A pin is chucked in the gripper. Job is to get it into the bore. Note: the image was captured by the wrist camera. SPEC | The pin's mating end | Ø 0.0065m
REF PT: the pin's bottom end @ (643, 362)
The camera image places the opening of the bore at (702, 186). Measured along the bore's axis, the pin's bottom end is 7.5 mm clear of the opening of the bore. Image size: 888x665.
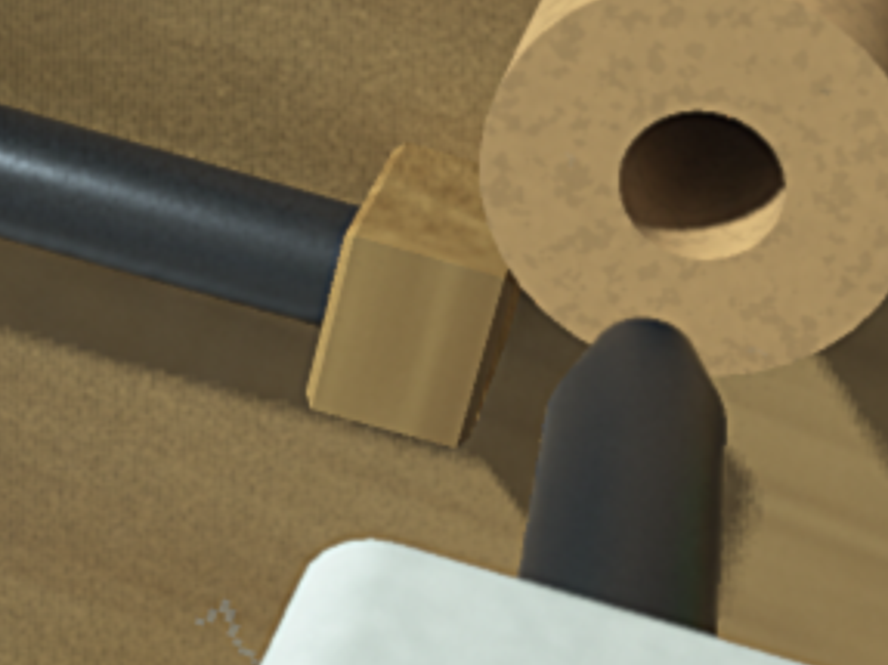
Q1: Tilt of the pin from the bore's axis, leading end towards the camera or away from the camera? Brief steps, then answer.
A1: Leading end at (643, 362)
10 mm back along its center line: (624, 537)
If it were straight, that would be at (601, 523)
The difference has a component of 9.7 px away from the camera
At about 24.89 px/mm, that's 9.7 / 24.89 = 0.4 mm
Its rear end leans asin(0.4 / 10) = 2° that way, so its leading end points towards the camera
So: Towards
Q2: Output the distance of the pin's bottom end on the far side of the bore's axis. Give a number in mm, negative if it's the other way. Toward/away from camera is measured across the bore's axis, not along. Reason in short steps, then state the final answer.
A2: Leading end at (643, 362), bore at (702, 186)
Gap along the axis ≈ 7.5 mm
Pushed straight in, it lands at (668, 263)
Its miss has a component of 83.5 px away from the camera
Scale that way ≈ 21.82 px/mm
Offset = 83.5 / 21.82 = 3.8 mm
So: 3.8
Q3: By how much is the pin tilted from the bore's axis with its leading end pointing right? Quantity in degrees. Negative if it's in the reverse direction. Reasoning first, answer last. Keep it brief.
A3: Leading end at (643, 362)
10 mm back along its center line: (624, 537)
If it were straight, that would be at (601, 523)
The difference has a component of 25.8 px right
At about 30.42 px/mm, that's 25.8 / 30.42 = 0.8 mm
Its rear end leans asin(0.8 / 10) = 5° that way, so its leading end points left
So: -5
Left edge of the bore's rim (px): (620, 166)
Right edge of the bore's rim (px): (783, 205)
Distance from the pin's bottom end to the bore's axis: 3.9 mm
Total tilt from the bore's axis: 5°
